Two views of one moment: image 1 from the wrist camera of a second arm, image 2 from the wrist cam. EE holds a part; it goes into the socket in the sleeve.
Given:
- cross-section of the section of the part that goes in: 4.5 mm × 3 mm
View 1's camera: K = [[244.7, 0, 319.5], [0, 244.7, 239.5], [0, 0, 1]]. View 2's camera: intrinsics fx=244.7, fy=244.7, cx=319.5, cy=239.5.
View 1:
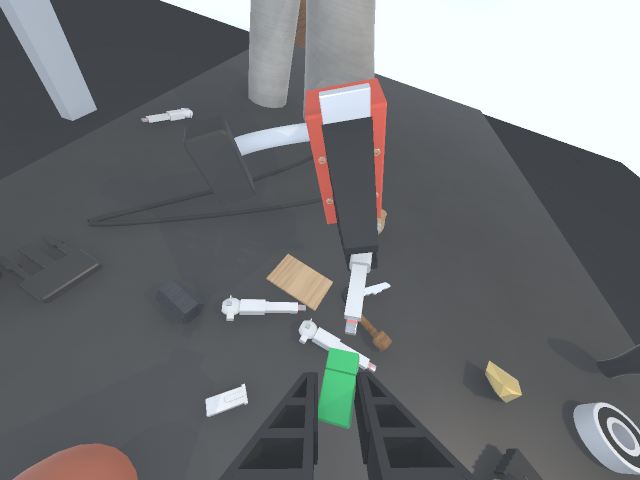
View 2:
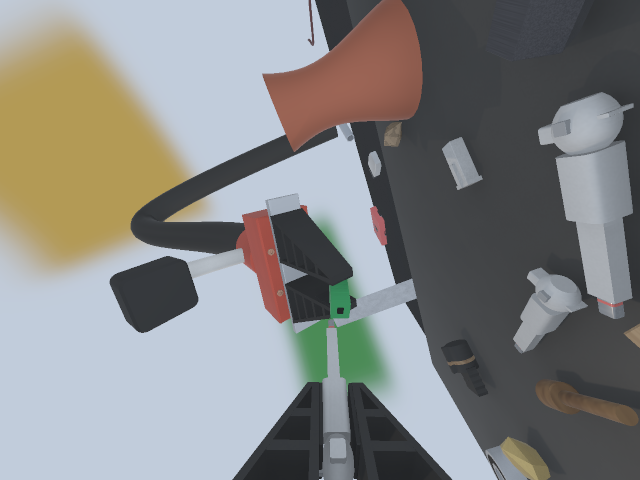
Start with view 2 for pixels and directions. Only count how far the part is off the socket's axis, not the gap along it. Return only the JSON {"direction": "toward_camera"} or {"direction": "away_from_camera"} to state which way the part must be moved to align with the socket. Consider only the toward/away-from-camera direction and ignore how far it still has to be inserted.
{"direction": "toward_camera"}
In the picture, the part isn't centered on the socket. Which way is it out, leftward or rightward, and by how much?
Leftward, 5.3 mm
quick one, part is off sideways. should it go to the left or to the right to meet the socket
to the right
